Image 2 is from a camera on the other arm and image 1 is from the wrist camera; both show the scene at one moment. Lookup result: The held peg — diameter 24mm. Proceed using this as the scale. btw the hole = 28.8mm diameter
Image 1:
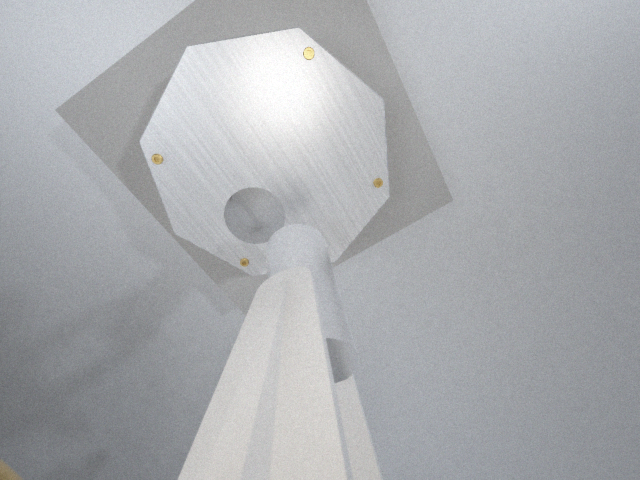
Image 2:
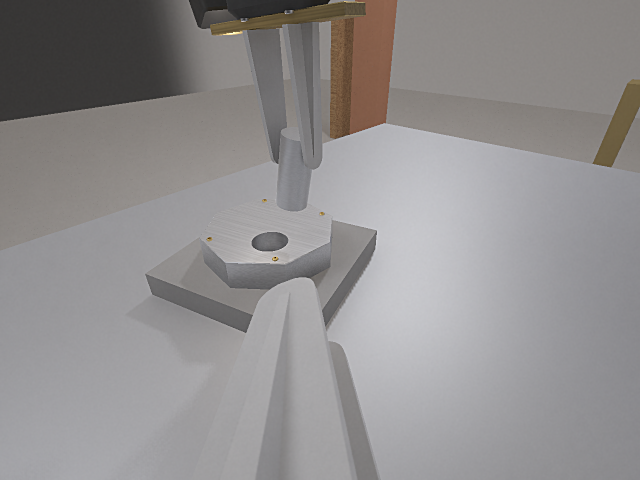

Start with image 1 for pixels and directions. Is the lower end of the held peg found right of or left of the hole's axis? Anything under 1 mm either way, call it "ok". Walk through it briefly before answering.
Tip at (296, 249), hole at (255, 216)
Gap along the axis ≈ 29.5 mm
Pushed straight in, it lands at (295, 221)
Its miss has a component of 41.1 px right
Scale that way ≈ 2.11 px/mm
Offset = 41.1 / 2.11 = 19.5 mm
Answer: right

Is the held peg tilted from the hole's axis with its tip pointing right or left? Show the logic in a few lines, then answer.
Tip at (296, 249)
10 mm back along its center line: (299, 265)
If it were straight, that would be at (296, 261)
The difference has a component of 2.7 px right
At about 2.67 px/mm, that's 2.7 / 2.67 = 1.0 mm
Its tail end leans asin(1.0 / 10) = 6° that way, so its tip points left
Answer: left

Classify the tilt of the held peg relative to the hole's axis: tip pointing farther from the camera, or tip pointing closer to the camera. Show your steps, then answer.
Tip at (296, 249)
10 mm back along its center line: (299, 265)
If it were straight, that would be at (296, 261)
The difference has a component of 3.4 px farther from the camera
At about 2.34 px/mm, that's 3.4 / 2.34 = 1.5 mm
Its tail end leans asin(1.5 / 10) = 9° that way, so its tip points closer to the camera
Answer: closer
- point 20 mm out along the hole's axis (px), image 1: (250, 234)
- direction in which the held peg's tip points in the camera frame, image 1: [-0.15, -0.57, 0.81]
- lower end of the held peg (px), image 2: (291, 202)
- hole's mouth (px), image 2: (269, 241)
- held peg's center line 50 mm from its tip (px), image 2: (298, 138)
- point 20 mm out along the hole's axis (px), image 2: (267, 218)
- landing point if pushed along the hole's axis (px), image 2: (293, 235)
